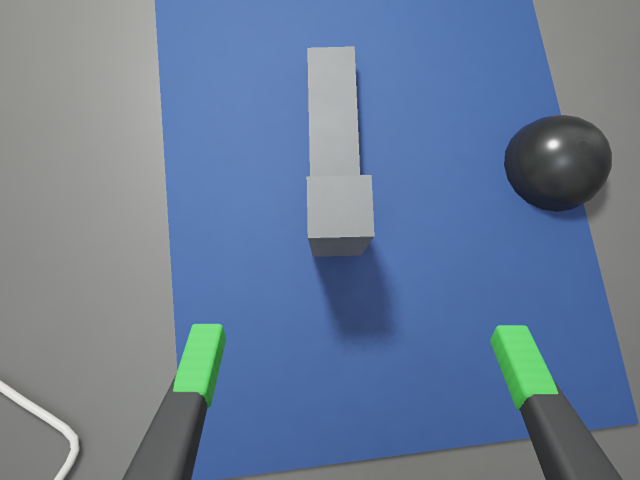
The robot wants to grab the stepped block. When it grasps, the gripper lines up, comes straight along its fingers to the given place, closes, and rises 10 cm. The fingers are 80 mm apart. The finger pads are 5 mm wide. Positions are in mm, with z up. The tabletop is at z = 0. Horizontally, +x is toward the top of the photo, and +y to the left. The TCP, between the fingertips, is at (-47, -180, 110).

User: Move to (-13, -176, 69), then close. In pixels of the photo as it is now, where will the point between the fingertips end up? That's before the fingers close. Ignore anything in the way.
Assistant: (339, 243)

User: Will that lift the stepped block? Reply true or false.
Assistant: false
